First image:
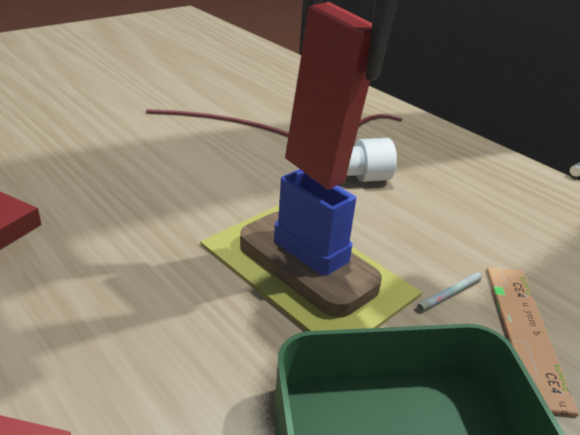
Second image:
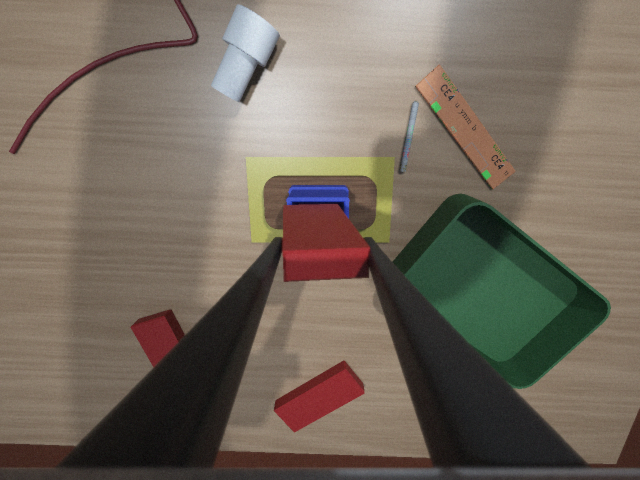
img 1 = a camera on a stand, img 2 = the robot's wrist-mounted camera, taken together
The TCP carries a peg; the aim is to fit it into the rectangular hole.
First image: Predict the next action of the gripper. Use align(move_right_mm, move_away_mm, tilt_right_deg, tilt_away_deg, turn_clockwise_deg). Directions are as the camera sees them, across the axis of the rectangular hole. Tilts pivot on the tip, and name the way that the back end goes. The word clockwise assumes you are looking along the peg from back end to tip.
align(3.3, -3.8, -5, 4, 0)
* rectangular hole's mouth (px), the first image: (318, 187)
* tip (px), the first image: (314, 171)
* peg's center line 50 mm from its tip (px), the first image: (329, 95)
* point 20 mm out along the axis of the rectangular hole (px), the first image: (321, 157)
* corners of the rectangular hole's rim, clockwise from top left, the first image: (287, 177), (304, 170), (349, 196), (332, 205)
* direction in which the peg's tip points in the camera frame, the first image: [-0.14, 0.76, 0.63]
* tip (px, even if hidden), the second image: (310, 214)
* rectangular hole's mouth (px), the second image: (318, 212)
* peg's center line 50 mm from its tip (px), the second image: (317, 235)
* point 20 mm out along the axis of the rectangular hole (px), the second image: (317, 219)
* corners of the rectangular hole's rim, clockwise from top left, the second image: (291, 202), (344, 202), (343, 222), (292, 222)
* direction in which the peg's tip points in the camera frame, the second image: [-0.11, -0.30, 0.95]
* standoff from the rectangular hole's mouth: 8 mm
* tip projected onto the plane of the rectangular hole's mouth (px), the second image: (311, 211)
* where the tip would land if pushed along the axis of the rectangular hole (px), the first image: (312, 183)
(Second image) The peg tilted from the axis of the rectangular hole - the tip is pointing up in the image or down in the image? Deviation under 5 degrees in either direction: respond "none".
none
